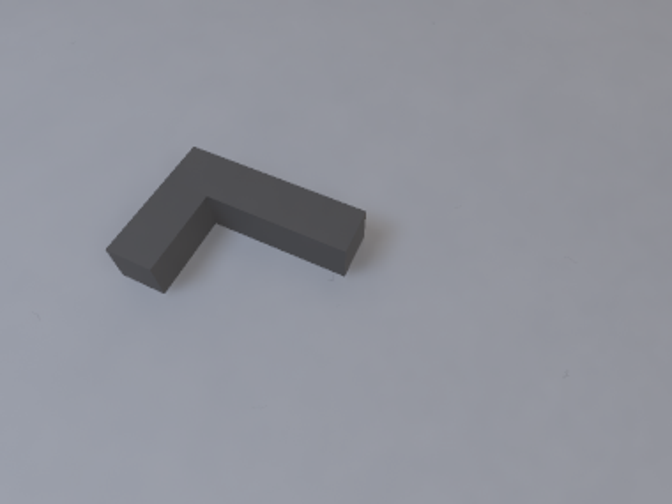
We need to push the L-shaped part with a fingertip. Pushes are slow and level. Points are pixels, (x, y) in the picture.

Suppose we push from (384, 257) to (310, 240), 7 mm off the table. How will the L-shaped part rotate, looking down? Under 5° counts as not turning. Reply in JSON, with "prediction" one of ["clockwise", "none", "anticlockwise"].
{"prediction": "none"}

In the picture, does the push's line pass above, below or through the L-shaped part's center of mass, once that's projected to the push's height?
Through it

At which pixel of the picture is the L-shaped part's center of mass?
(236, 217)
